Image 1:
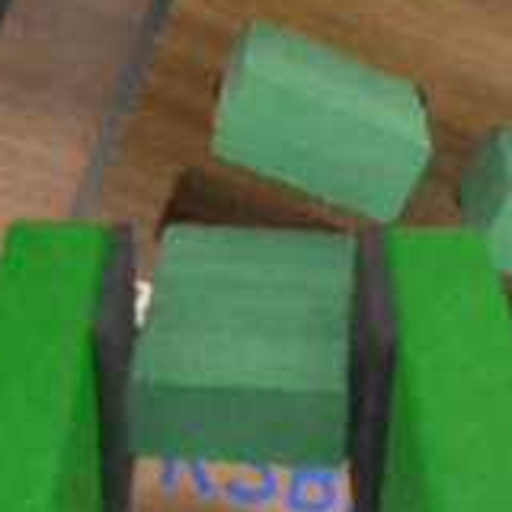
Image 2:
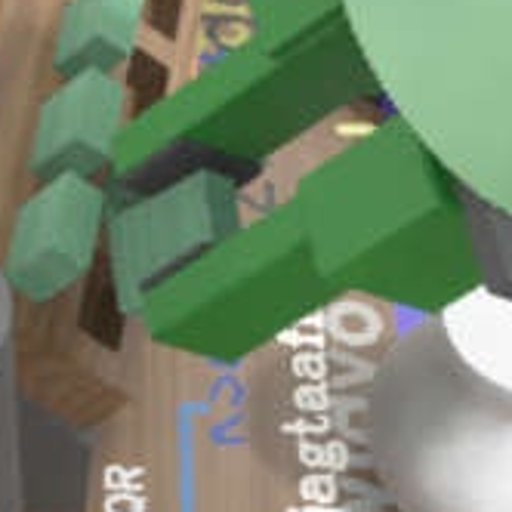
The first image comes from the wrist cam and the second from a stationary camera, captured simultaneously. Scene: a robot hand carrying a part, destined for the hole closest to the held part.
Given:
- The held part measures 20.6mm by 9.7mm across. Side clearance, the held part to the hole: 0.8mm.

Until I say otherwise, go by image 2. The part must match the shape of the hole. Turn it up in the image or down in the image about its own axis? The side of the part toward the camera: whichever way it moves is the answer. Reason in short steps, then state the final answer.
Across its leading end, its midline runs from (123, 225) to (136, 318)
Matched to the hole, that would run from (136, 233) to (122, 310)
So it's rolled about 22° down in the image
=> Up
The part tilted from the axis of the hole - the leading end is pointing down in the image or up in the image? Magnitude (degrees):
Up, 5°
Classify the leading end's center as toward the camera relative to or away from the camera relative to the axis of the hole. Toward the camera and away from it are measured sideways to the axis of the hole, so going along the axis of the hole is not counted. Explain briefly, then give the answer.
Image 2: leading end at (129, 271), hole at (105, 299)
Image 1: leading end at (258, 265), hole at (252, 238)
Let g be the gap along the axis, d the offset away from image 2's camera, and s the offset downward in image 2
s ≈ -1.9 mm
In image 2 it looks 7.2 mm out along the axis: 0.75 g + 0.66 d = 7.2
In image 1 it looks 0.9 mm across the axis (right is positive): 0.63 d - 0.78 s = 0.9
Solving: g = 10.4 mm, d = -0.9 mm
=> Toward
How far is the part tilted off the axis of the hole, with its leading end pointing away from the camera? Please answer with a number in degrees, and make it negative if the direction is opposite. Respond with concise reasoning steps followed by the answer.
If it were straight, the part would be seen about 49° from end-on
It's seen about 53° from end-on
Its rear end leans 53 - 49 = 4° away from the camera, so its leading end points toward the camera
=> -4
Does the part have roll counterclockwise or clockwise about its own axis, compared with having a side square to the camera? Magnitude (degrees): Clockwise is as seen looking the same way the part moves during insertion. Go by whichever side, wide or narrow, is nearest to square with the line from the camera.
Clockwise, 31°
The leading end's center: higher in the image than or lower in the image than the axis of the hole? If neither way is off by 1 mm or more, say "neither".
Higher
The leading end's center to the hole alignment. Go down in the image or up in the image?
Down
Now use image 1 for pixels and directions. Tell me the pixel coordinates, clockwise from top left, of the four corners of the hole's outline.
(183, 163), (357, 233), (317, 309), (148, 243)
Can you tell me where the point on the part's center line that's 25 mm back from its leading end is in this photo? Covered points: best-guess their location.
(238, 412)
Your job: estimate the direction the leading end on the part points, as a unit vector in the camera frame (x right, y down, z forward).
[0.08, -0.59, 0.80]
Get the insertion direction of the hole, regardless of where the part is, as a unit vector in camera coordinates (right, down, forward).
[0.04, -0.50, 0.86]
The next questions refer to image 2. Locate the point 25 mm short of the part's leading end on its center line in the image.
(218, 224)
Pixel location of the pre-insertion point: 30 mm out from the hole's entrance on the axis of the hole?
(198, 234)
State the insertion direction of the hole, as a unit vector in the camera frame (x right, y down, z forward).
[-0.60, 0.55, 0.59]
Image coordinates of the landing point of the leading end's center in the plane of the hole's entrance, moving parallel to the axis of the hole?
(98, 293)
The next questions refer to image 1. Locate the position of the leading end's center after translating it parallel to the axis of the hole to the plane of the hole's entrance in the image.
(261, 225)
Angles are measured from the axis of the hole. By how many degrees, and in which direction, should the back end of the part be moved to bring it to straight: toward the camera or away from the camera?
6°, toward the camera
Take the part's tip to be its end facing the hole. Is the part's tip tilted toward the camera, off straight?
Yes.
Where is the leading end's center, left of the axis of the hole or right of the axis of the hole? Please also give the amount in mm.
Right, 0.9 mm
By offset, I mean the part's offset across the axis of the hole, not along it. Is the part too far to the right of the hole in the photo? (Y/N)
Y
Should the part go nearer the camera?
No
